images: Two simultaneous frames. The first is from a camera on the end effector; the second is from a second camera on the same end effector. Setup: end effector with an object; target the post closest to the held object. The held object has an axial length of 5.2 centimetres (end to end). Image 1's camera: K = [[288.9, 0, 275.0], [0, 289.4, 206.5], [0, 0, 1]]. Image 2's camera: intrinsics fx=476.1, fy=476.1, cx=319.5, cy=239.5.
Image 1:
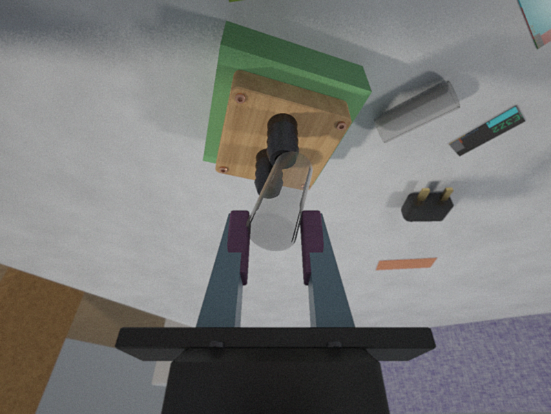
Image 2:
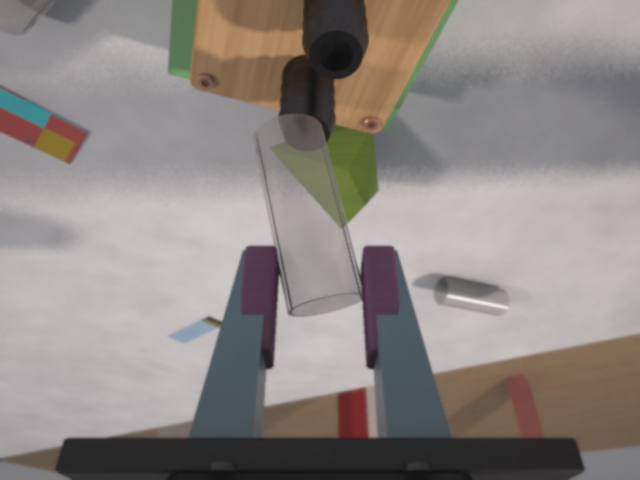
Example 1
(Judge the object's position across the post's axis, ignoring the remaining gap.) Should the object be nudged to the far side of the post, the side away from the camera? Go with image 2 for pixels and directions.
Yes
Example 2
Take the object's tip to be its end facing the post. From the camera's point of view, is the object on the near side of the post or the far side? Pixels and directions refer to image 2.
The near side.
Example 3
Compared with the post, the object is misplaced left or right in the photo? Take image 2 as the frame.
Left
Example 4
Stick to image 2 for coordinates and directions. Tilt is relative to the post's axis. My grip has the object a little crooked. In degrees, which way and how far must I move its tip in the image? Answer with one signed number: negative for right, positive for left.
-14°
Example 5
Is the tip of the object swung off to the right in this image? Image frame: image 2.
No.
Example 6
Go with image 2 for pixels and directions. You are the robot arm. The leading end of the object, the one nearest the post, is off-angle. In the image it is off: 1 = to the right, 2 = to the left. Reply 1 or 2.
2
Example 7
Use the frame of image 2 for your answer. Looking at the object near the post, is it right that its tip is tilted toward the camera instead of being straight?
Yes
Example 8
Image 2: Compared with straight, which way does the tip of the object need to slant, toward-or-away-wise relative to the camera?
Away from the camera
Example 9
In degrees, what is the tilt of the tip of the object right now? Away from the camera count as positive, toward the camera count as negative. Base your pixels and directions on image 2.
-16°
